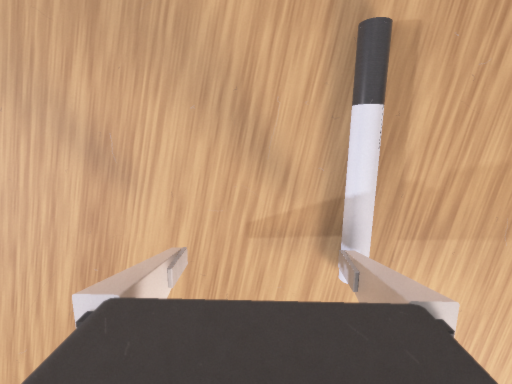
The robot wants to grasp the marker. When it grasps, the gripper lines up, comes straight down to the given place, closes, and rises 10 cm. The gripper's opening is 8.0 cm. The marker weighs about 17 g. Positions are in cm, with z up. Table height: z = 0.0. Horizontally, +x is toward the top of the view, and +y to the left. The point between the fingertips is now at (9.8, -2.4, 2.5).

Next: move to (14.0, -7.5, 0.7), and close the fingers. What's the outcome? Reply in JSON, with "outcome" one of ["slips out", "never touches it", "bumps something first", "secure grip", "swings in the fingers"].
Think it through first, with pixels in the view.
Open fingertips: (283, 174) and (426, 175)
Their height above the table: 0.7 cm
Way in: clear.
The fingers overlap it by 0.9 cm from their tips.
Width at the pads: 1.5 cm
Once gripped, the pads press on it head-on.
Weight: about 17 g
Center of mass: (362, 161), 0.8 cm horizontally from the middle of where it's gripped
The pads can hold that.
Answer: {"outcome": "secure grip"}
